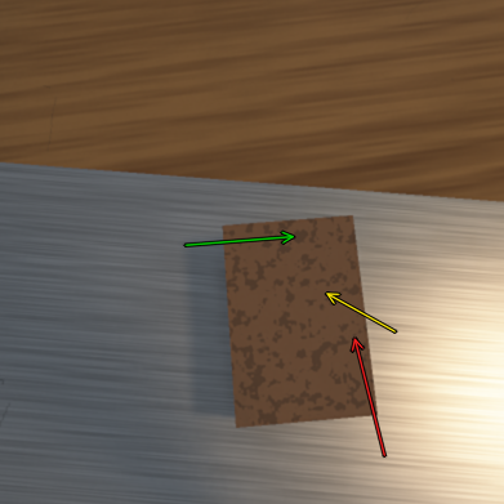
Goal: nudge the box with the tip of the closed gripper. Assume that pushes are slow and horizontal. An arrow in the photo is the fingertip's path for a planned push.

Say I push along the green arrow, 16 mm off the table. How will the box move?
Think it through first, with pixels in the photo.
The push goes from [185, 245] to [292, 236].
In the photo, it goes mostly right.
The center of mass is at [294, 321].
The push's line passes above the center of mass.
Pushing right, above the center of mass, turns it clockwise.
Answer: It slides, and turns clockwise by about 35° (seen from above).
